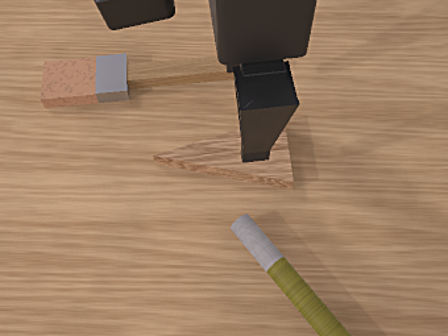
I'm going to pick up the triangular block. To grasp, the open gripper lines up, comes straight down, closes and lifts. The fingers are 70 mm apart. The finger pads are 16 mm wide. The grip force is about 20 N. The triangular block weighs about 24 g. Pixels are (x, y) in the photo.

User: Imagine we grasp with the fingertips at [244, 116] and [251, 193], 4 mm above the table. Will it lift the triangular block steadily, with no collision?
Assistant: Yes.
